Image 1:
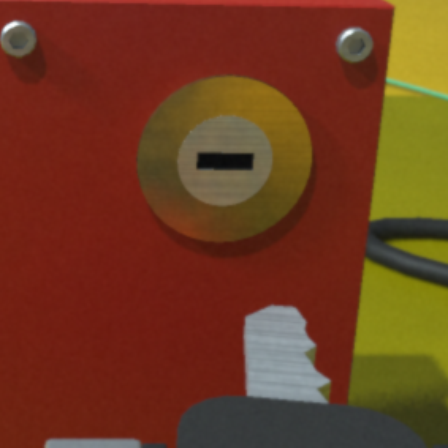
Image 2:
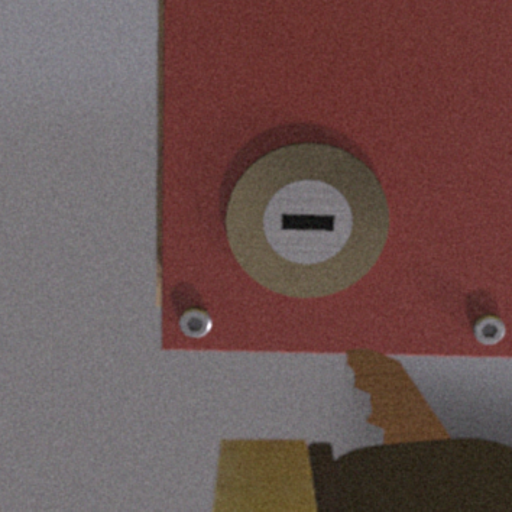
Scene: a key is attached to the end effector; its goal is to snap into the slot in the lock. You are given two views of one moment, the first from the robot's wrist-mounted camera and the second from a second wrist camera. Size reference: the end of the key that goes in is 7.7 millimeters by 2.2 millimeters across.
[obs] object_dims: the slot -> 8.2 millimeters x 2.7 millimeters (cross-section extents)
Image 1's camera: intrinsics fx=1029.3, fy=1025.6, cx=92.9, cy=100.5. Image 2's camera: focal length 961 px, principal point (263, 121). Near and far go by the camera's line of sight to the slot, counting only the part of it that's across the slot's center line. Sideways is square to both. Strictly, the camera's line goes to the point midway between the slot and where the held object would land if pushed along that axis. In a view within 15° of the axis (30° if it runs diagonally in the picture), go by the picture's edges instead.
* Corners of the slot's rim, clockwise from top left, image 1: (197, 152), (254, 152), (252, 170), (196, 169)
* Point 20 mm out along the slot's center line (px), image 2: (316, 273)
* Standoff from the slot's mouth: 44.6 mm
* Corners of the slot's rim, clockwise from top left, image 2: (281, 213), (334, 214), (333, 231), (280, 229)
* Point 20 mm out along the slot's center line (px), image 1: (255, 215)
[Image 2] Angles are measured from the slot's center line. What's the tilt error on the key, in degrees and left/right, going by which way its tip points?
10° left
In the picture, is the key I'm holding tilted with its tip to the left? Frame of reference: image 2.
Yes
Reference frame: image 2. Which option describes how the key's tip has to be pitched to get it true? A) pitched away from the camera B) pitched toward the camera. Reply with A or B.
A
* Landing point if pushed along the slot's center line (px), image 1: (206, 165)
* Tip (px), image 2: (355, 357)
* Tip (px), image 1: (282, 316)
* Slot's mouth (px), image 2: (307, 222)
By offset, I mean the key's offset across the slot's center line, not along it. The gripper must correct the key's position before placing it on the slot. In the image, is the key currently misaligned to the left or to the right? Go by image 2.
To the right
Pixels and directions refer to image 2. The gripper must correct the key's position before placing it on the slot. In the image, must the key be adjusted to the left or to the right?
To the left
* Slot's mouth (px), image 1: (225, 161)
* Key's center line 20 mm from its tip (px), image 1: (296, 427)
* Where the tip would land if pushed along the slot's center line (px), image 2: (324, 219)
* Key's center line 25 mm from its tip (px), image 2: (441, 502)
